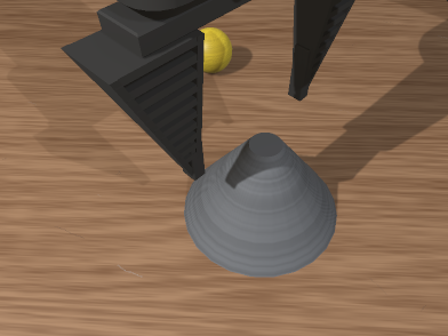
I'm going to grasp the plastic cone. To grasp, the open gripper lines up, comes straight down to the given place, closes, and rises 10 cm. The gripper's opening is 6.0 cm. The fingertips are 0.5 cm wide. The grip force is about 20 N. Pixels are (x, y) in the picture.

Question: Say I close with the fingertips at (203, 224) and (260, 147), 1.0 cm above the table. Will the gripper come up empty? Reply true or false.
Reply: true
